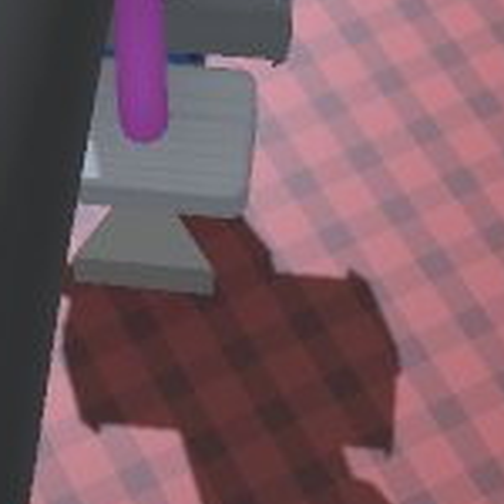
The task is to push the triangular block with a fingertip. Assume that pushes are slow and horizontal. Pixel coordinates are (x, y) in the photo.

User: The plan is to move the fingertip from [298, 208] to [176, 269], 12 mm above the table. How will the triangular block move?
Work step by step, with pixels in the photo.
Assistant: In the photo, it goes mostly left.
The center of mass is at [144, 243]. Projected to the push's height, it's at [143, 237].
The push's line passes below the center of mass.
Pushing left, below the center of mass, turns it clockwise.
Answer: It slides, and turns clockwise by about 35° (seen from above).
